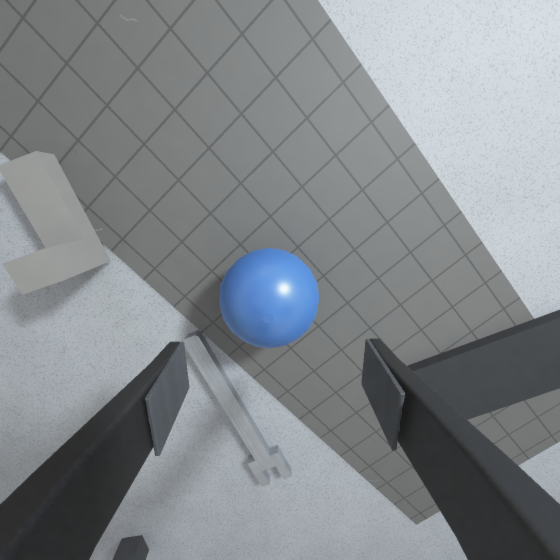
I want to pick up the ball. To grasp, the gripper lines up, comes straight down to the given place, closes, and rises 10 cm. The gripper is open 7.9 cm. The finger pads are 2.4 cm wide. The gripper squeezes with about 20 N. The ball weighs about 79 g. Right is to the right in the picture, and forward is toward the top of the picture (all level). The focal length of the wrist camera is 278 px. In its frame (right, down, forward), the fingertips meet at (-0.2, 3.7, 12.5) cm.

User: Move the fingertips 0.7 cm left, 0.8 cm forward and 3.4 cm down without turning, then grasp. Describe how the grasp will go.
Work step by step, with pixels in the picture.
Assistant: Open fingertips: (191, 316) and (334, 314)
Their height above the table: 5.8 cm
Way in: clear.
The fingers overlap it by 0.6 cm from their tips.
They meet a corner or a slope.
That's too steep for friction to hold.
Answer: It slips out of the fingers as they lift.

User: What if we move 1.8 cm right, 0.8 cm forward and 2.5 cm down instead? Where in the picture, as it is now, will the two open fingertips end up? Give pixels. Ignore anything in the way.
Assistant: (234, 322) and (383, 320)

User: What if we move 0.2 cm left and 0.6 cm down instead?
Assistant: (185, 357) and (353, 354)
